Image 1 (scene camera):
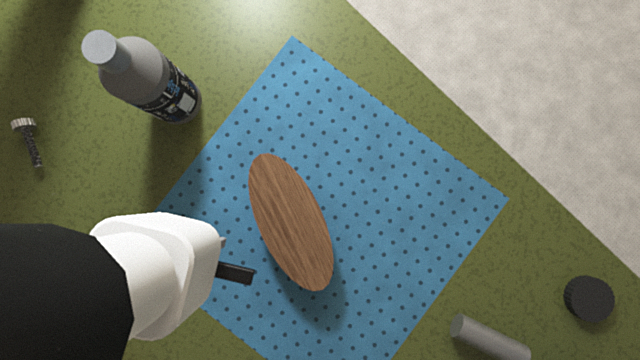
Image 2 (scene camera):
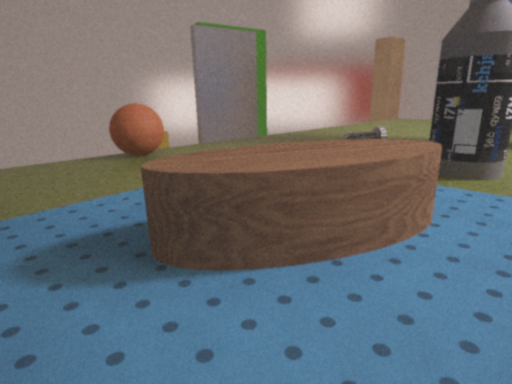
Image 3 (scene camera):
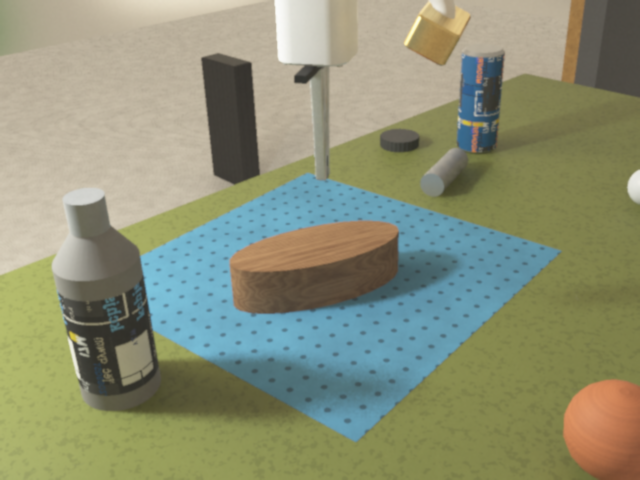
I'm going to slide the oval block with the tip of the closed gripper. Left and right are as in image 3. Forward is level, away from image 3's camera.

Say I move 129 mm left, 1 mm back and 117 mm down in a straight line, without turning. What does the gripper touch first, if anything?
Nothing
